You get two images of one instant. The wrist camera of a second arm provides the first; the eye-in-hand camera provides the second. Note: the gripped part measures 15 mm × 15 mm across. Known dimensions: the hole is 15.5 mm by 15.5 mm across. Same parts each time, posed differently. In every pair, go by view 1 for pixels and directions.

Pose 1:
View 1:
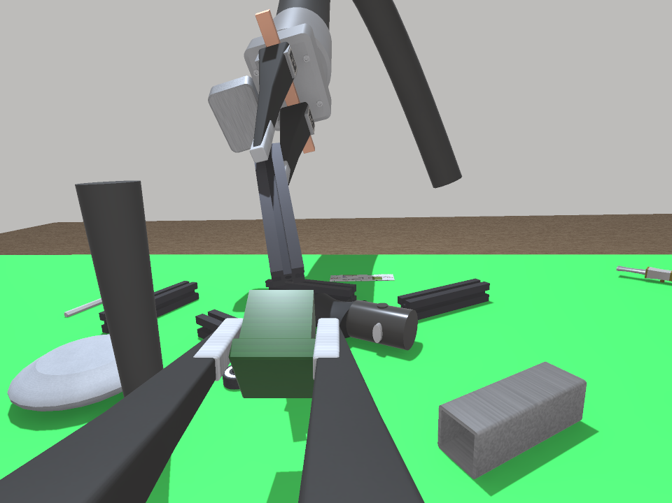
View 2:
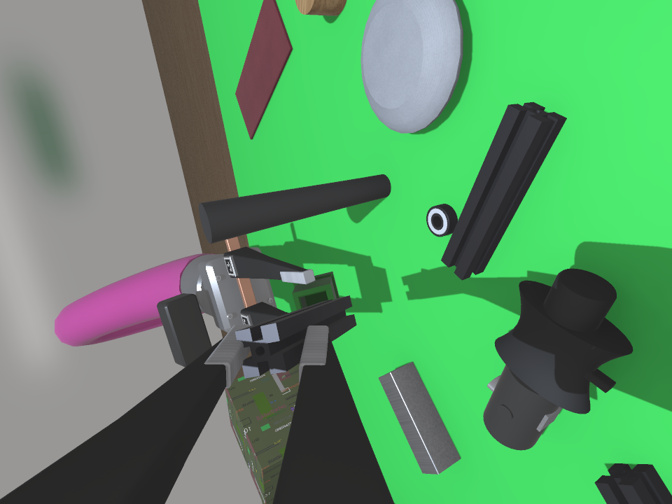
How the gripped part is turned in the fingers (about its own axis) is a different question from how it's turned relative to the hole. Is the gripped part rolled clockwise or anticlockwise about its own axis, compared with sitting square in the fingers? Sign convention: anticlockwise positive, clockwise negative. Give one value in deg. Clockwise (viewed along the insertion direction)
+14.3
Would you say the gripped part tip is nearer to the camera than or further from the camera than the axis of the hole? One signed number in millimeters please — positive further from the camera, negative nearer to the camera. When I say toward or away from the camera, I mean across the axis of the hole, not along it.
+14
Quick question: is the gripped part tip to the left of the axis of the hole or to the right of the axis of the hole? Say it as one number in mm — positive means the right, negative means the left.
0
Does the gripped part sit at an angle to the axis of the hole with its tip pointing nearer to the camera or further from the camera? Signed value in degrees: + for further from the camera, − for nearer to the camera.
+14.5
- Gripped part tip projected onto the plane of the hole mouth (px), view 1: [281, 331]
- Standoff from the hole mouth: 30 mm

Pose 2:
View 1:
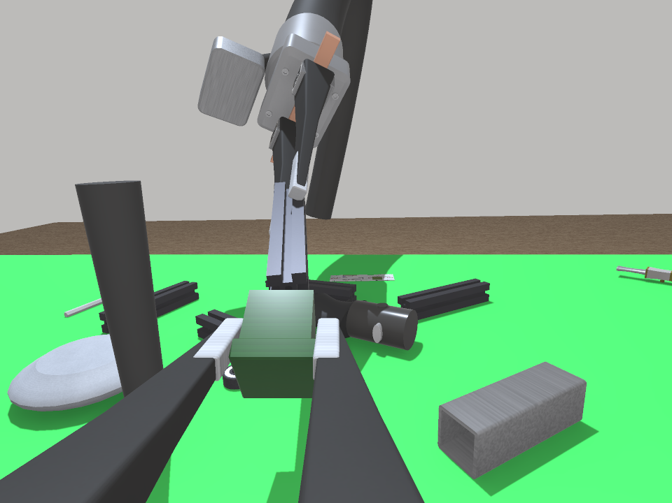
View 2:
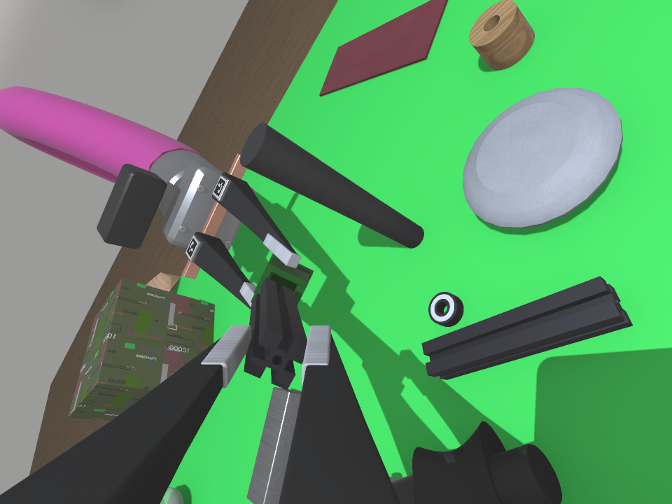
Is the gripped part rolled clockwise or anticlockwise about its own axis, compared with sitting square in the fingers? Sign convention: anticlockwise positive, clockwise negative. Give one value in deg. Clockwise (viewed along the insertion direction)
-29.0
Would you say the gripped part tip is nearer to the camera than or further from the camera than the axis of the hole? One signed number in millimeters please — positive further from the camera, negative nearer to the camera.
-3
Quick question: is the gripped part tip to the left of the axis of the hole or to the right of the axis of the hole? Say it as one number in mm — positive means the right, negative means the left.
+1
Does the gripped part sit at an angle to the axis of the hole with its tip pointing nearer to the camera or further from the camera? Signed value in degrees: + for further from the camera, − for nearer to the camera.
-7.6
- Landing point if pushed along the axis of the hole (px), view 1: [286, 305]
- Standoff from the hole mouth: 8 mm

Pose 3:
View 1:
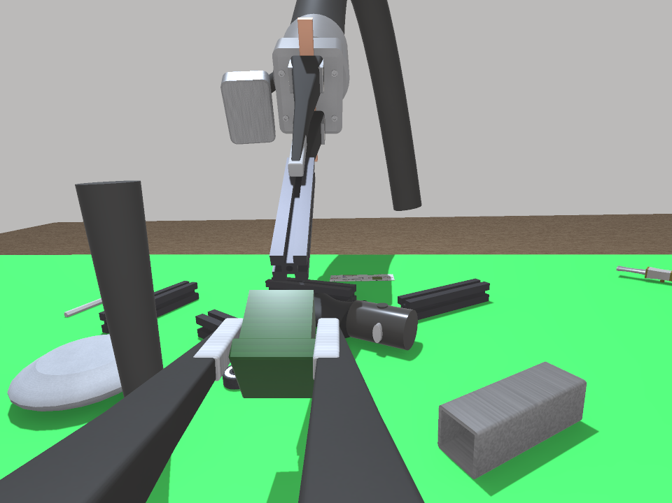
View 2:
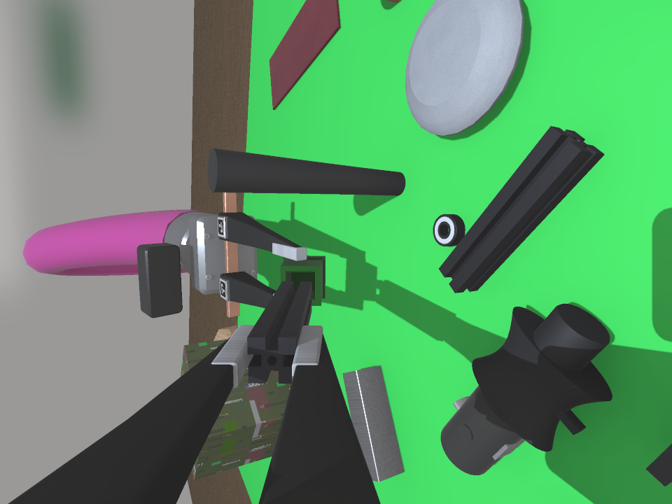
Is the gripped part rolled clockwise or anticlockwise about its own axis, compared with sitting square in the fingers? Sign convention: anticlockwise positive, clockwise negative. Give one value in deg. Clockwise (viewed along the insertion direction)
0.0
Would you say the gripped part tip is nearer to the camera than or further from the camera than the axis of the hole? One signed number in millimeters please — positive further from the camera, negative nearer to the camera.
0
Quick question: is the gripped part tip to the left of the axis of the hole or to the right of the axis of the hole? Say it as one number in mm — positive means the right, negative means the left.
0
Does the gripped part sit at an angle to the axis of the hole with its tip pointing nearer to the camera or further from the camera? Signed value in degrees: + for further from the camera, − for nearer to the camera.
0.0
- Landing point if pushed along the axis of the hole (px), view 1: [284, 309]
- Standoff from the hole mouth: 22 mm
